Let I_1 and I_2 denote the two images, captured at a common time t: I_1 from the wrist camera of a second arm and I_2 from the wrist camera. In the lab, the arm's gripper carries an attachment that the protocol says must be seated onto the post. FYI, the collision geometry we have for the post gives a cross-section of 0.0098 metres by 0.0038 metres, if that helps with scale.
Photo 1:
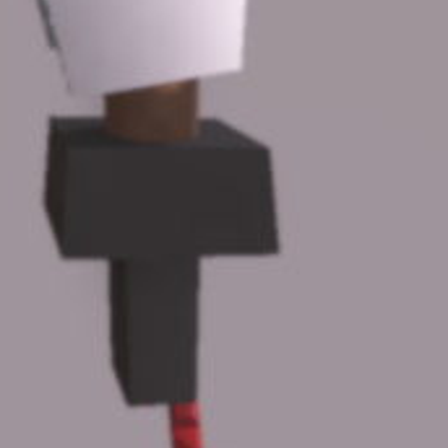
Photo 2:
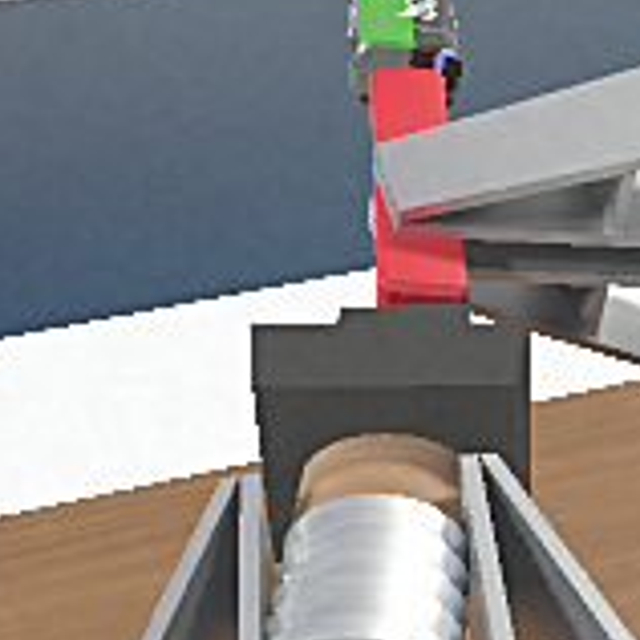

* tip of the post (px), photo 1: (182,401)
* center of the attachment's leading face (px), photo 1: (152,383)
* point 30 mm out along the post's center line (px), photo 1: (159,142)
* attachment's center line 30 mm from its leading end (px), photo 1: (150,114)
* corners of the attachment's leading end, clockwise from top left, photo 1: (110,364), (174,361), (198,404), (126,408)
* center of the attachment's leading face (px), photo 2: (407,339)
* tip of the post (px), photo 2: (423,302)
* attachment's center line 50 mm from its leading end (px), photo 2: (367,622)
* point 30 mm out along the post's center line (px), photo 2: (436,474)
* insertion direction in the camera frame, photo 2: [-0.03, -0.68, 0.73]
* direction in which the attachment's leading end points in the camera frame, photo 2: [0.06, -0.60, 0.80]
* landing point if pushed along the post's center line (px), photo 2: (406,329)
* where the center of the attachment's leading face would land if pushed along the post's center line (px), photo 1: (153,397)

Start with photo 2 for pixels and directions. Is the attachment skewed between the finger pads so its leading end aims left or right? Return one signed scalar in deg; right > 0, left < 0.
8

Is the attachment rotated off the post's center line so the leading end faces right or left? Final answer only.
right

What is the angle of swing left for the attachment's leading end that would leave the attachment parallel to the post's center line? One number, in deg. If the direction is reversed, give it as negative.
5

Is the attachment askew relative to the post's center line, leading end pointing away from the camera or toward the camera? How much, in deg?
away, 7°

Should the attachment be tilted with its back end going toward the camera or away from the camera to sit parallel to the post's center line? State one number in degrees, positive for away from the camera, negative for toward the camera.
7

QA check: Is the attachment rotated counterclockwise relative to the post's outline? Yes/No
Yes

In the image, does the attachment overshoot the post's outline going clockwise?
No.

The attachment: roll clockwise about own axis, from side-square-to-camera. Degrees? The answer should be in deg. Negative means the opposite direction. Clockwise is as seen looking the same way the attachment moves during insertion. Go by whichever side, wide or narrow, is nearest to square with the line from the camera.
-10

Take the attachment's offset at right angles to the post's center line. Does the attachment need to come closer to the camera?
Yes.
